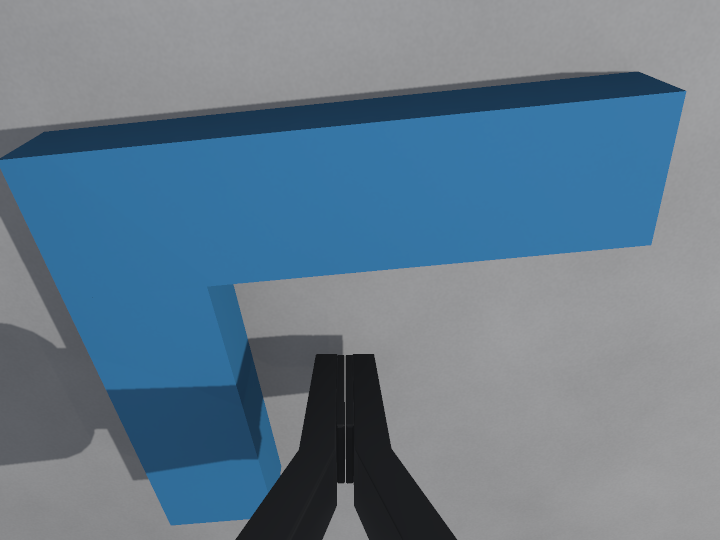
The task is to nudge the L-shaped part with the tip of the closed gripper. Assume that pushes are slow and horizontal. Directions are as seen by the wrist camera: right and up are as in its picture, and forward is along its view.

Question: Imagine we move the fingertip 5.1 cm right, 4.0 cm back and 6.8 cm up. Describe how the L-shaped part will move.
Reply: It slides, and turns counterclockwise by about 25° (seen from above).

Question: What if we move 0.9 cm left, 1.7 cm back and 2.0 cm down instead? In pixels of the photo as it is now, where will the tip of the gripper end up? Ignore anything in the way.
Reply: (300, 494)
